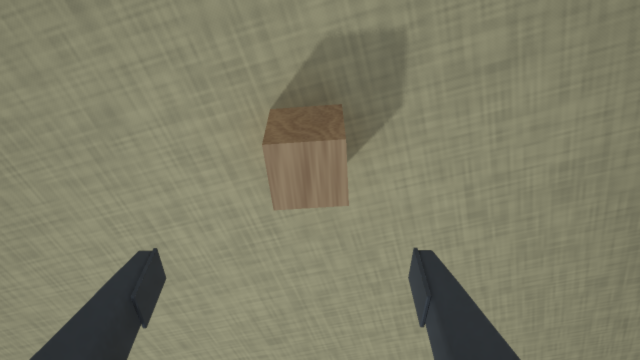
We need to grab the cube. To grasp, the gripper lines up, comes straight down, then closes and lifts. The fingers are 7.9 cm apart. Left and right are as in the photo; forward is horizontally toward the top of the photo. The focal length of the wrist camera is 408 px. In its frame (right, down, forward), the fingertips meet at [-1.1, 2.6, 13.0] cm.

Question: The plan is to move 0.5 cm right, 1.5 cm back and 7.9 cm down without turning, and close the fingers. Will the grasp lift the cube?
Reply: Yes

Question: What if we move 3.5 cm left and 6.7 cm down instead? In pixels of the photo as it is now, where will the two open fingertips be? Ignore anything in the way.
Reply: [132, 154] and [306, 154]

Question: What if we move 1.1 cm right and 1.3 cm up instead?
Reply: [187, 295] and [457, 294]

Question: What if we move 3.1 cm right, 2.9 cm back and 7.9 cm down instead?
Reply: [282, 190] and [434, 190]

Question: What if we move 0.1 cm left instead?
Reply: [159, 263] and [408, 262]
